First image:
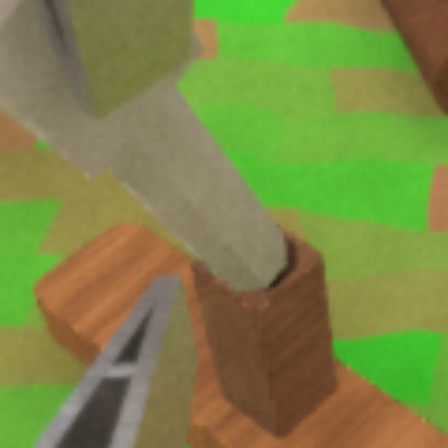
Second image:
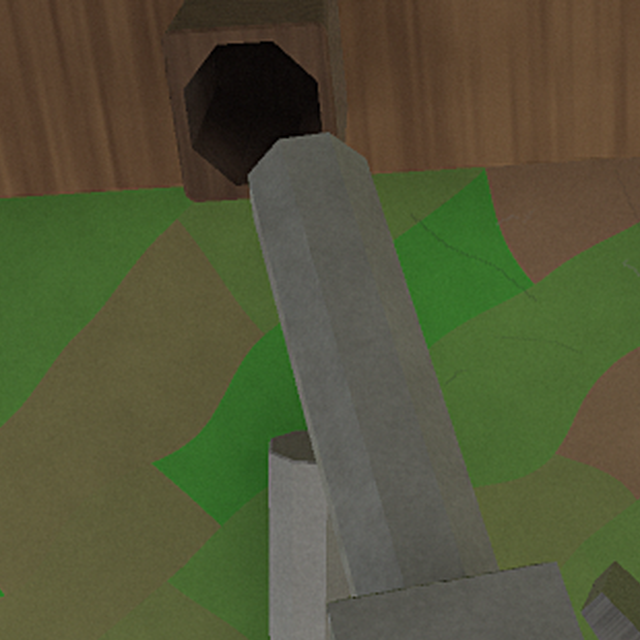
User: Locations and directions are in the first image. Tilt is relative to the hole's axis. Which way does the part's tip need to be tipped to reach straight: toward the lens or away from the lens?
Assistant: Toward the lens, by 22°.
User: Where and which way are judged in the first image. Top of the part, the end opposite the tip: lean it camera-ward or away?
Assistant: Away
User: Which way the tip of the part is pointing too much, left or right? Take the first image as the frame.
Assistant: It points too much to the right.
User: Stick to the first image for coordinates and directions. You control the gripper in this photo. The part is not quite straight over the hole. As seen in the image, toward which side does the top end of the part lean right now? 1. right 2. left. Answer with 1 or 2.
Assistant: 2
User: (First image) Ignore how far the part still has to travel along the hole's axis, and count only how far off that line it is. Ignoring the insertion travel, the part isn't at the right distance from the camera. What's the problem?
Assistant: It's too close to the camera.
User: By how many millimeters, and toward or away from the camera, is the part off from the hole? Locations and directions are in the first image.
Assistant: 8.2 mm toward the camera.
